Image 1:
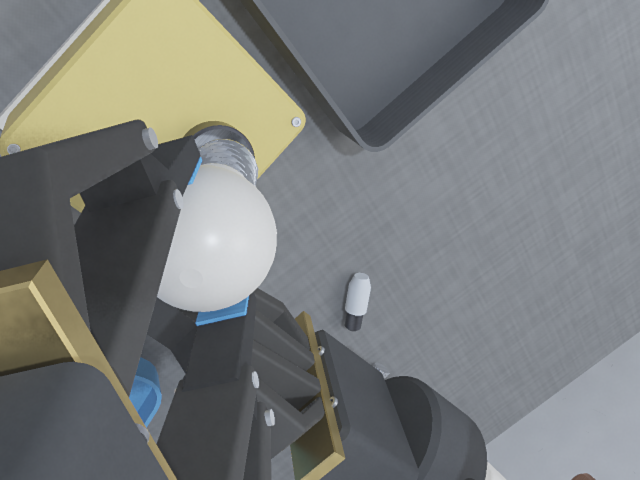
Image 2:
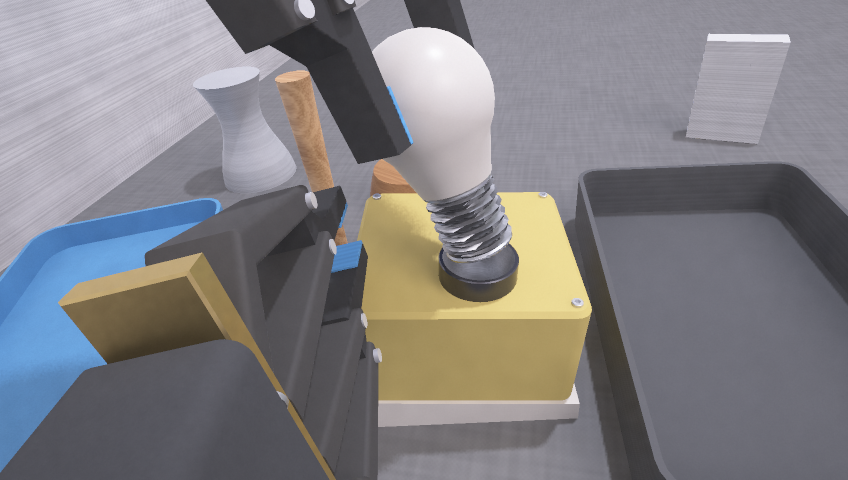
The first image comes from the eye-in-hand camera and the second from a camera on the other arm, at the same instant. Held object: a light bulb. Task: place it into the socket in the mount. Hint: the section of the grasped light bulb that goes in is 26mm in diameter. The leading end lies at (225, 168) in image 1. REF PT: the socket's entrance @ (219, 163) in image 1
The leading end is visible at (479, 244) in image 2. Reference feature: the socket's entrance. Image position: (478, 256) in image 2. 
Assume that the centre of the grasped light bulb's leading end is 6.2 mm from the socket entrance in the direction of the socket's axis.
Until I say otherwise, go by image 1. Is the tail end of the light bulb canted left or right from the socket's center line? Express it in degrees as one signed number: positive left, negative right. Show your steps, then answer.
Leading end at (225, 168)
50 mm back along its center line: (205, 231)
If it were straight, that would be at (265, 210)
The difference has a component of 58.2 px left
At about 3.14 px/mm, that's 58.2 / 3.14 = 18.5 mm
Its tail end leans asin(18.5 / 50) = 22° that way, so its leading end points right
Answer: 22
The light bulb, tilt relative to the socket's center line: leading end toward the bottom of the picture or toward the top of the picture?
up
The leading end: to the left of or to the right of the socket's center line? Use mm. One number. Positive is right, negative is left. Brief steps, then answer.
Leading end at (225, 168), socket at (219, 163)
Gap along the axis ≈ 6.2 mm
Pushed straight in, it lands at (221, 164)
Its miss has a component of 2.1 px right
Scale that way ≈ 2.49 px/mm
Offset = 2.1 / 2.49 = 0.8 mm
Answer: 0.8
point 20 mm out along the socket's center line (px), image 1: (232, 177)
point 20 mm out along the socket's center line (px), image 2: (480, 211)
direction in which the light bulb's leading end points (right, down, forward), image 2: [0.37, 0.84, 0.40]
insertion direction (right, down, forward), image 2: [0.02, 0.80, 0.60]
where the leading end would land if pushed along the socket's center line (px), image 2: (479, 258)
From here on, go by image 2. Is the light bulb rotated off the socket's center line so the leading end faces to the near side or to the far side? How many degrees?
9 deg to the near side
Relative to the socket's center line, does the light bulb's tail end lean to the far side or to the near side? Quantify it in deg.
9 deg to the far side
